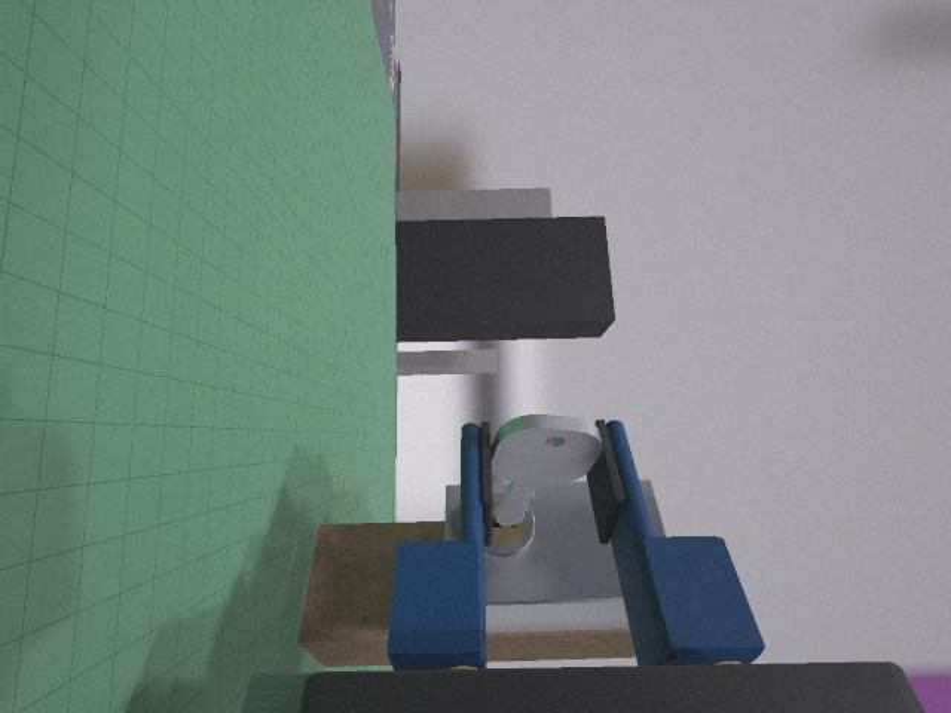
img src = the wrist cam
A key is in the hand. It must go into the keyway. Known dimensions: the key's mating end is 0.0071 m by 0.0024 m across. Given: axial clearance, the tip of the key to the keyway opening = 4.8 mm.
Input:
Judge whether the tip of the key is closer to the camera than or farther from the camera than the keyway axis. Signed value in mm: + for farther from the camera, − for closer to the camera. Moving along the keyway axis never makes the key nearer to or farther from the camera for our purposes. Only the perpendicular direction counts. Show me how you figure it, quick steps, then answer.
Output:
Tip at [505, 522], keyway at [502, 522]
Gap along the axis ≈ 4.8 mm
Pushed straight in, it lands at [505, 529]
Its miss has a component of 6.9 px closer to the camera
Scale that way ≈ 3.5 px/mm
Offset = 6.9 / 3.5 = 2.0 mm
Answer: -2.0
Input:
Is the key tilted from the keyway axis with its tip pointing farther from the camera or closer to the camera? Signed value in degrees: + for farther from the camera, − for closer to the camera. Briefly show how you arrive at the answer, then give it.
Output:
Tip at [505, 522]
30 mm back along its center line: [536, 466]
If it were straight, that would be at [510, 466]
The difference has a component of 4.4 px farther from the camera
At about 3.96 px/mm, that's 4.4 / 3.96 = 1.1 mm
Its back end leans asin(1.1 / 30) = 2° that way, so its tip points closer to the camera
Answer: -2
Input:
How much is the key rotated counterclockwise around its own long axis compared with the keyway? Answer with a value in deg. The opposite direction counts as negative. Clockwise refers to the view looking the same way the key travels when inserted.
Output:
-1
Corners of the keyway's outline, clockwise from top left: [488, 517], [515, 516], [516, 527], [488, 527]
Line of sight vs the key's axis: 28°
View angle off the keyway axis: 23°
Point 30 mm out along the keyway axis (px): [506, 468]
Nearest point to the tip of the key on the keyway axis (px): [502, 514]
